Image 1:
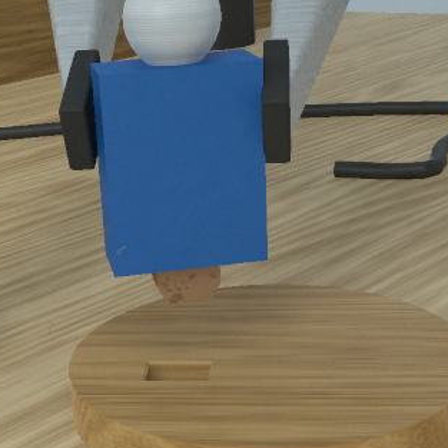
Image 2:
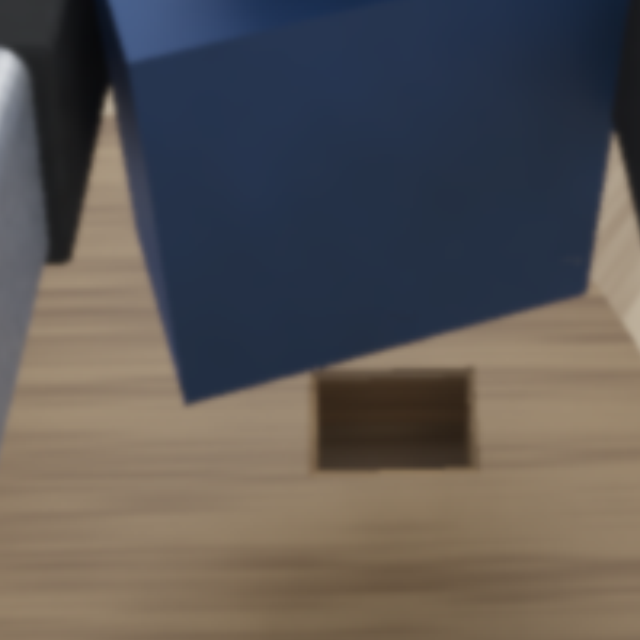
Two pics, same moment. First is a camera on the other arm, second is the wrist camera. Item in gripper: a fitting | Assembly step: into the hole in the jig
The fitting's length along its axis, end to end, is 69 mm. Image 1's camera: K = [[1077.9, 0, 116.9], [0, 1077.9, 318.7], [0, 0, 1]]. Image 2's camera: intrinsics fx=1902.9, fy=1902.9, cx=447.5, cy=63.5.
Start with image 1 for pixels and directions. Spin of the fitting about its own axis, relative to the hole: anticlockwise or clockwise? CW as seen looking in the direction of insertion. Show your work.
Across its lower end, its midline runs from (166, 300) to (207, 295)
Matched to the hole, that would run from (165, 298) to (208, 297)
So it's rolled about 16° anticlockwise
So: anticlockwise
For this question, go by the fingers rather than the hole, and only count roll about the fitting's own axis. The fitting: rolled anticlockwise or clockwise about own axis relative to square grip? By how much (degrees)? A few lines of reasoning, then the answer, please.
Across its lower end, its midline runs from (166, 300) to (207, 295)
Square in the fingers, that would run from (165, 298) to (208, 297)
So it's rolled about 16° anticlockwise
So: anticlockwise, 16°
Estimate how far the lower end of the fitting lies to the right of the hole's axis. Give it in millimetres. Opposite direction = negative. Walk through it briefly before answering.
Lower end at (186, 298), hole at (178, 370)
Gap along the axis ≈ 17.7 mm
Pushed straight in, it lands at (190, 369)
Its miss has a component of 12.7 px to the right
Scale that way ≈ 4.37 px/mm
Offset = 12.7 / 4.37 = 2.9 mm
So: +2.9
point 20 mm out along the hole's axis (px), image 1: (173, 288)
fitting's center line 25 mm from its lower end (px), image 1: (181, 189)
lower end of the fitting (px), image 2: (360, 324)
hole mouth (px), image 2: (393, 420)
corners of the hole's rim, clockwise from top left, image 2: (316, 376), (468, 372), (473, 465), (316, 469)
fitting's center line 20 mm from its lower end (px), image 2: (358, 190)
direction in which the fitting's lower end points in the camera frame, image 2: [-0.03, 0.62, 0.78]
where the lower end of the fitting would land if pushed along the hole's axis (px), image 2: (362, 423)
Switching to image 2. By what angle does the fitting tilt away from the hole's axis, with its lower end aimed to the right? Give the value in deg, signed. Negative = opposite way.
0
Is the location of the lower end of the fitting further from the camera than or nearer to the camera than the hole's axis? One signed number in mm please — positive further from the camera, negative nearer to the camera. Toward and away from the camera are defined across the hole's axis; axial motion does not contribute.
-0.3
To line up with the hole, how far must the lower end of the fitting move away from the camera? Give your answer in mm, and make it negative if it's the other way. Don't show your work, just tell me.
+0.3
